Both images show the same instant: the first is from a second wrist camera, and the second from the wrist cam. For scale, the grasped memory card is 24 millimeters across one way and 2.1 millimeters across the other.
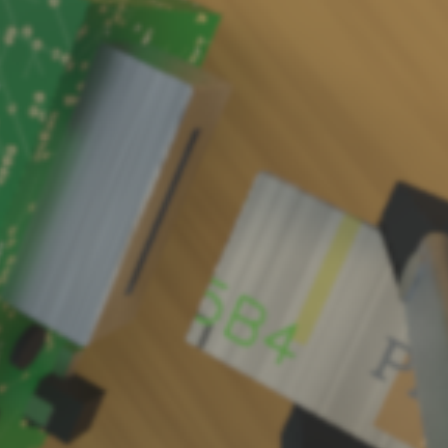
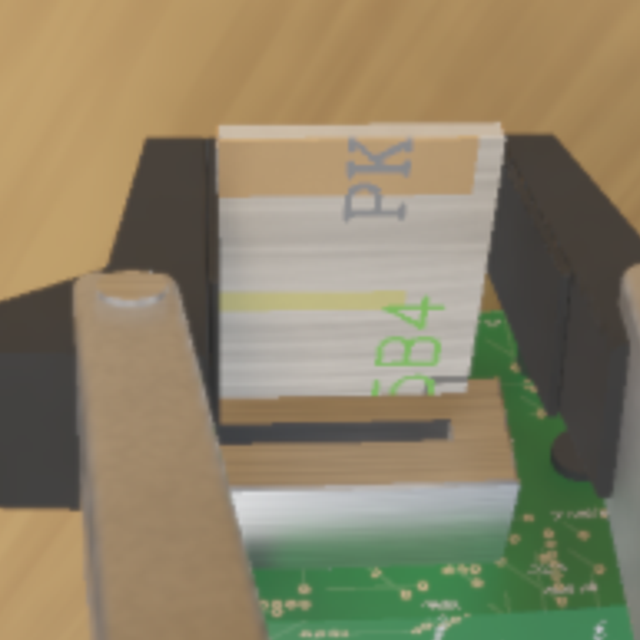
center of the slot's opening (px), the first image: (161, 213)
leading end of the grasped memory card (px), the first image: (224, 255)
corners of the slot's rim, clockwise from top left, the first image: (193, 128), (201, 127), (131, 293), (122, 297)
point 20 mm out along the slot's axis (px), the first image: (294, 283)
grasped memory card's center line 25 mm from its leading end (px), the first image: (402, 350)
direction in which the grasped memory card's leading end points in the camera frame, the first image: [-0.87, -0.43, 0.26]
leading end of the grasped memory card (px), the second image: (340, 389)
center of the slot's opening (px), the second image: (332, 432)
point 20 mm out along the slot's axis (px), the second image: (344, 295)
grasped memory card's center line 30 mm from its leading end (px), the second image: (360, 149)
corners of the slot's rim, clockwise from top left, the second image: (210, 423), (450, 419), (454, 440), (210, 444)
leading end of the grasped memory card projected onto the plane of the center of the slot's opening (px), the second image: (333, 462)
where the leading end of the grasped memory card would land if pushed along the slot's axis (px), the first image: (150, 216)

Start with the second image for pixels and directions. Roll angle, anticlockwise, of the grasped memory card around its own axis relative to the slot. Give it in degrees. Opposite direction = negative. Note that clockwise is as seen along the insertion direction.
0

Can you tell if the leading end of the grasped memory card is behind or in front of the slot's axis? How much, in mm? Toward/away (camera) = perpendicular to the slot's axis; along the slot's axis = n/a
in front, 3.9 mm
